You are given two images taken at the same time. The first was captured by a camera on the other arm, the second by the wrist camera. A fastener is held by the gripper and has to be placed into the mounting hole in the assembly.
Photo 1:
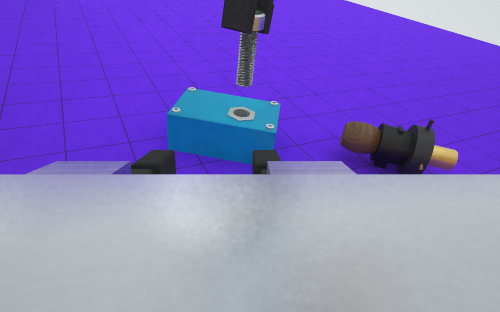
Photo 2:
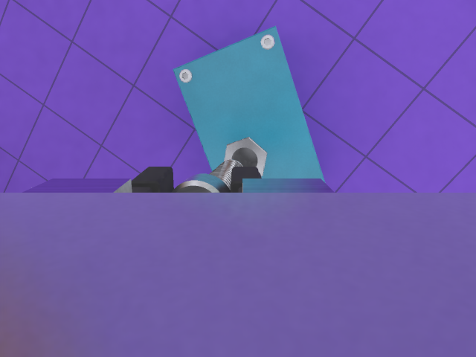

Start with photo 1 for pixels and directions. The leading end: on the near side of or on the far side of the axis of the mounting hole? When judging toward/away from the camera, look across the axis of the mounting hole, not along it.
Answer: Near side

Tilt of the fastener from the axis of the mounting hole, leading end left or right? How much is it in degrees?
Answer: 1° right

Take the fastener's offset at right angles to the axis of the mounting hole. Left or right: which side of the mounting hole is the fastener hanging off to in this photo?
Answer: left

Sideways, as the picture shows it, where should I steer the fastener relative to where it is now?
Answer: Further right
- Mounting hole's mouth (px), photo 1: (241, 113)
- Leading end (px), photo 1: (244, 84)
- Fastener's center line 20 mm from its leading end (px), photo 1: (246, 56)
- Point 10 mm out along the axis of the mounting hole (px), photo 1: (243, 101)
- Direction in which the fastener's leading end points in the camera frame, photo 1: [-0.10, 0.79, 0.60]
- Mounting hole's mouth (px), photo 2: (244, 160)
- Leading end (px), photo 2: (232, 172)
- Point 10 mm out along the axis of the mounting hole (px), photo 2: (241, 165)
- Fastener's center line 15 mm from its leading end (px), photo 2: (223, 181)
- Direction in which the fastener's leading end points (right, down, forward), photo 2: [0.20, -0.25, 0.95]
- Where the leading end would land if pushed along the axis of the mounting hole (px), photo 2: (240, 160)
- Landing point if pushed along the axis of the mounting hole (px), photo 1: (240, 113)

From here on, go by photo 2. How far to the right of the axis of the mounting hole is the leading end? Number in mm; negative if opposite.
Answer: -1.9

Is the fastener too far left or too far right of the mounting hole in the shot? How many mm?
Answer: Left, 1.9 mm
